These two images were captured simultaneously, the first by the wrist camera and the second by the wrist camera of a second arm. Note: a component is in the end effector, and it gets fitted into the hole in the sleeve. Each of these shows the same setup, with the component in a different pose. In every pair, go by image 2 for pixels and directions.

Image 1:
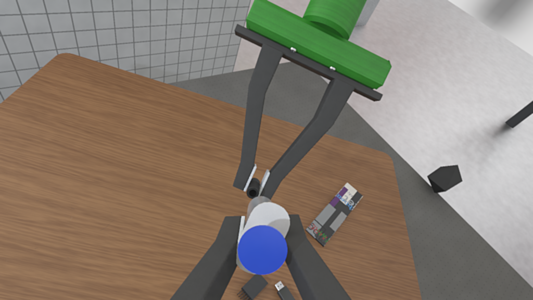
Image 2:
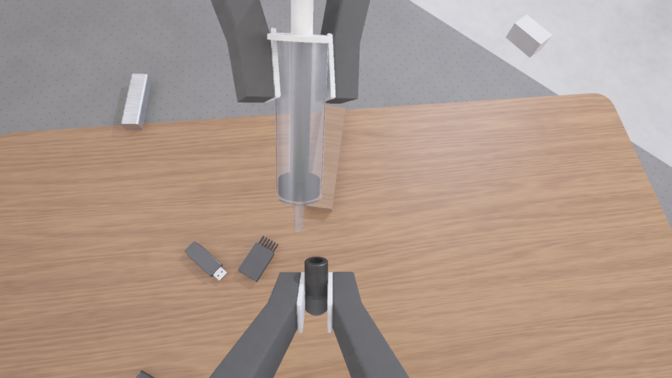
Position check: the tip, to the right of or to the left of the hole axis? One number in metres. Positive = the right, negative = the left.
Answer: -0.0073
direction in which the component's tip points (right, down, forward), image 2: [-0.05, 0.92, 0.40]
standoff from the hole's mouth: 0.0136 m

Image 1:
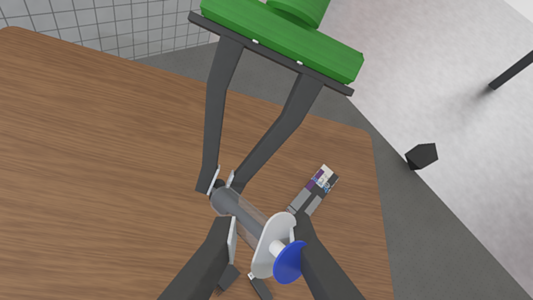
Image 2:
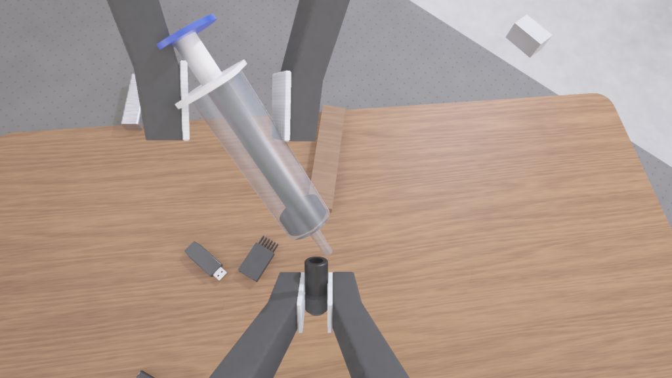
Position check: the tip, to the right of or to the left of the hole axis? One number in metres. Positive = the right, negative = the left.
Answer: 0.0050
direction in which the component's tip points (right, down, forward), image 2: [0.46, 0.78, 0.42]
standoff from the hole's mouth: 0.0078 m

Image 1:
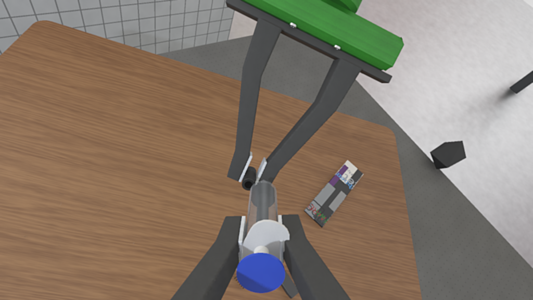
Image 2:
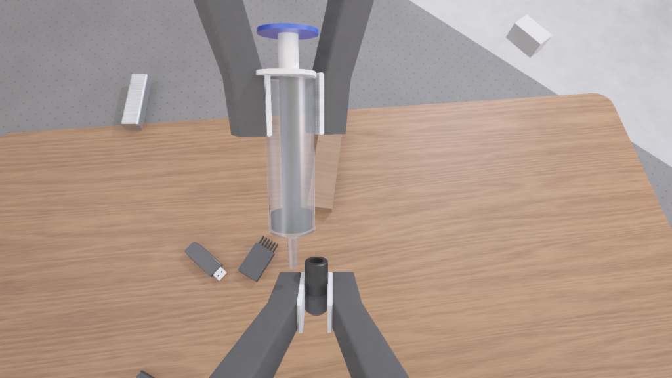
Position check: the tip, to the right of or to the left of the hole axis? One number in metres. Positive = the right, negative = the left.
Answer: -0.0096
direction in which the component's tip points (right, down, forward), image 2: [0.00, 0.98, 0.21]
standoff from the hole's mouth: 0.0001 m
